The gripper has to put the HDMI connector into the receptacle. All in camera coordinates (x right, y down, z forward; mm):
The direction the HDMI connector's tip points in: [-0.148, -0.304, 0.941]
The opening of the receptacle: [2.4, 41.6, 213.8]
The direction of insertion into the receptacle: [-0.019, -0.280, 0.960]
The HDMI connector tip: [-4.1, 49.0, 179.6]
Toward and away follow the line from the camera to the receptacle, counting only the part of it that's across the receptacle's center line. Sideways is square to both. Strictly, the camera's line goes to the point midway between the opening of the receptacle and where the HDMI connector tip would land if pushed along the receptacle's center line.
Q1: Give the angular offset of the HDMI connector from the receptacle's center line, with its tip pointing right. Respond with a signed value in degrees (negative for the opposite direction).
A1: -7

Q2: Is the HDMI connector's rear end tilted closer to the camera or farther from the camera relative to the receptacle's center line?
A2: Farther

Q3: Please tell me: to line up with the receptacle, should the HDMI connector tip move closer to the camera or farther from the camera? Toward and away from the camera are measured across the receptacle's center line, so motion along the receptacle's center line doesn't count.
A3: Farther

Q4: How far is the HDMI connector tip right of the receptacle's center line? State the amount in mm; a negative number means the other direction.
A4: -7.0
